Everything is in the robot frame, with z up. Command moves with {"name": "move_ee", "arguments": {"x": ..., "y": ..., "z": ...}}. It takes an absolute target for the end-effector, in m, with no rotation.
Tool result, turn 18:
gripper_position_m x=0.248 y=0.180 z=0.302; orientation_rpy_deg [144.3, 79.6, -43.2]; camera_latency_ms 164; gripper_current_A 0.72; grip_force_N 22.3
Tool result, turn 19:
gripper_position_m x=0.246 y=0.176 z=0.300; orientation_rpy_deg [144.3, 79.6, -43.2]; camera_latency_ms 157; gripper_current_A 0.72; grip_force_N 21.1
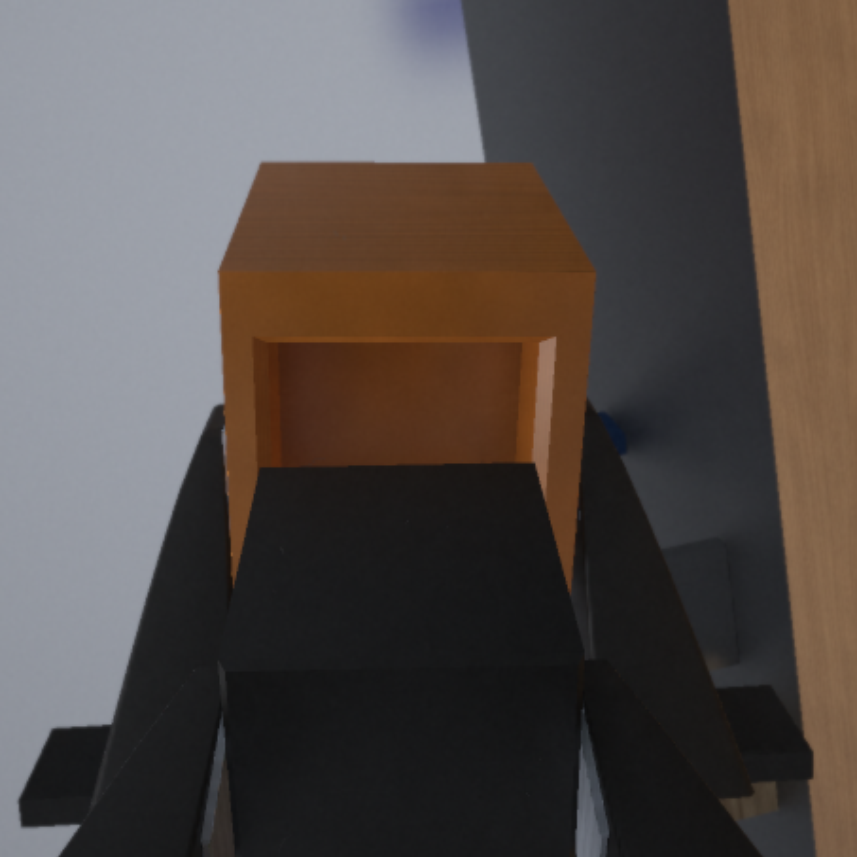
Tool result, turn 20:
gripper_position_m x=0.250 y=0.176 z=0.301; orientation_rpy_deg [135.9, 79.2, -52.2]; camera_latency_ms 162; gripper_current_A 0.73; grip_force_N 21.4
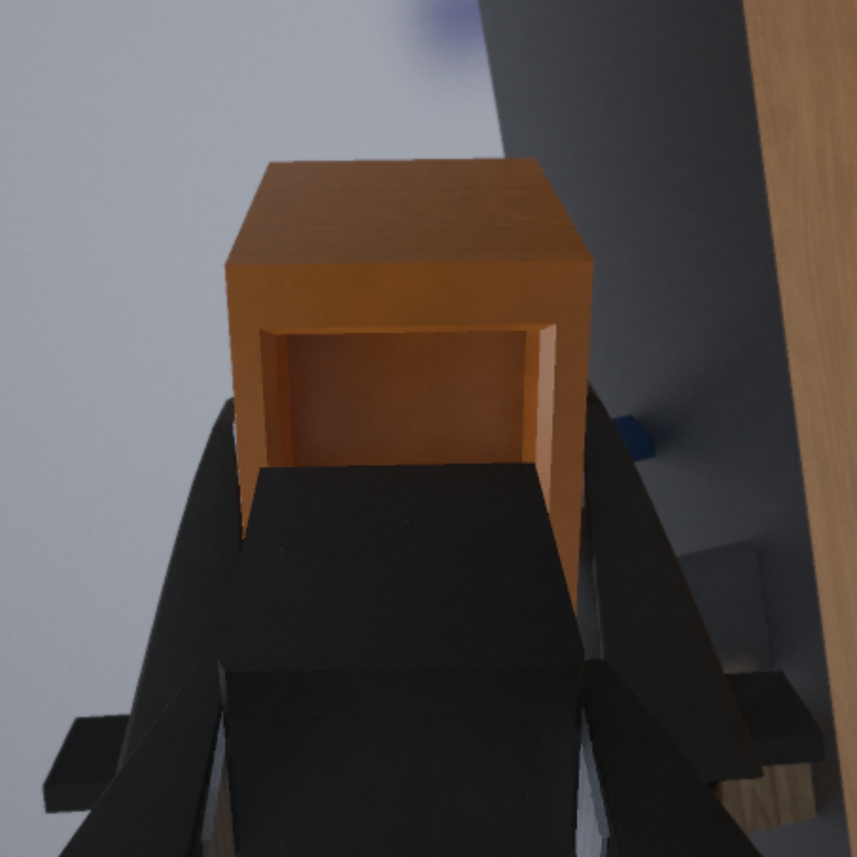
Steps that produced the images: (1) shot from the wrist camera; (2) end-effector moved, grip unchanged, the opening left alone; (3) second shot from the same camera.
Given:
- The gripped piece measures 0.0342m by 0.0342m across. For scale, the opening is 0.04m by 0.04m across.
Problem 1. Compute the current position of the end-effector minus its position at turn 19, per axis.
x=0.004 y=0.000 z=0.001
